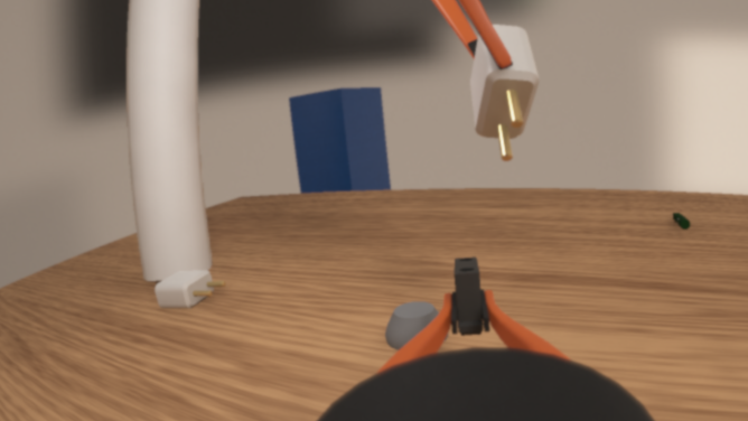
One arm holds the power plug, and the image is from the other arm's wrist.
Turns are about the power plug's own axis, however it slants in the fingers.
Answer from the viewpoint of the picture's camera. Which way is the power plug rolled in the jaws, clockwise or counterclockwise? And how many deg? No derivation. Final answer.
clockwise, 14.5°

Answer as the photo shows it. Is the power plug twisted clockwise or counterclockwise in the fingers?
clockwise

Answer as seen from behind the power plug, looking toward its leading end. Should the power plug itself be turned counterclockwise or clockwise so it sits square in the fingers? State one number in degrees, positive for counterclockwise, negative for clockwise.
-14.5
